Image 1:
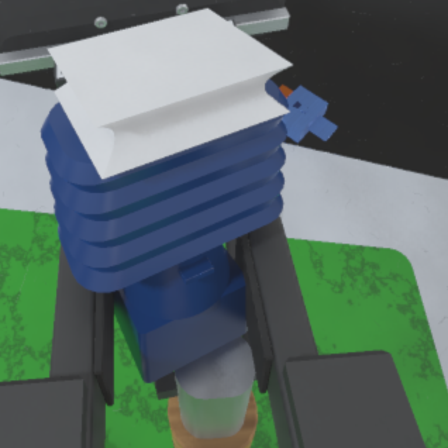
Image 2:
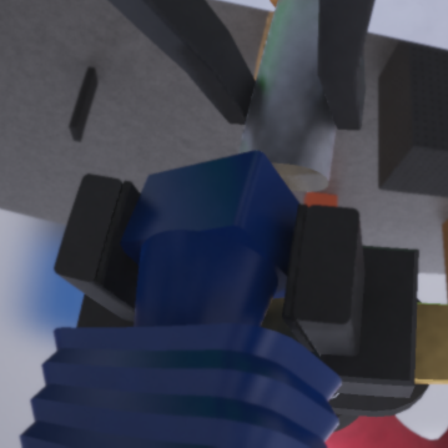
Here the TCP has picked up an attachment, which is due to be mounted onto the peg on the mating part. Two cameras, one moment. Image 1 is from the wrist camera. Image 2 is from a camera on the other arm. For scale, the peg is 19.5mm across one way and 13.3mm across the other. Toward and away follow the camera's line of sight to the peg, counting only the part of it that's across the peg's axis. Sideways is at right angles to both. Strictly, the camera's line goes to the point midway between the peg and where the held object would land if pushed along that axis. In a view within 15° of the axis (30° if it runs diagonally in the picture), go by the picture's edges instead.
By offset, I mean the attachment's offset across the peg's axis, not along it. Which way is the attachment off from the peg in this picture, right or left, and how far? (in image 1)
Left, 8 mm
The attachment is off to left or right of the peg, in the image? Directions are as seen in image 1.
Left
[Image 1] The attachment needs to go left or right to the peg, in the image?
Right
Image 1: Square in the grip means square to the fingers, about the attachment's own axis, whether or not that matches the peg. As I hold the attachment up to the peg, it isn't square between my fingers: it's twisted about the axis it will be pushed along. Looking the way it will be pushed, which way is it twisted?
Counterclockwise
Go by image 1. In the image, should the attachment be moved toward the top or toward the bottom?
Bottom
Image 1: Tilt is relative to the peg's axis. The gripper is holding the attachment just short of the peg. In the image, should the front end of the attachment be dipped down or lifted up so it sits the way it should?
up
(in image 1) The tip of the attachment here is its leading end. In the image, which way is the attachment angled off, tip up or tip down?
Tip down
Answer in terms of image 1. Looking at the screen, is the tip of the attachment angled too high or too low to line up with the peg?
Too low
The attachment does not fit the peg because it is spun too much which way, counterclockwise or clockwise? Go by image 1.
counterclockwise
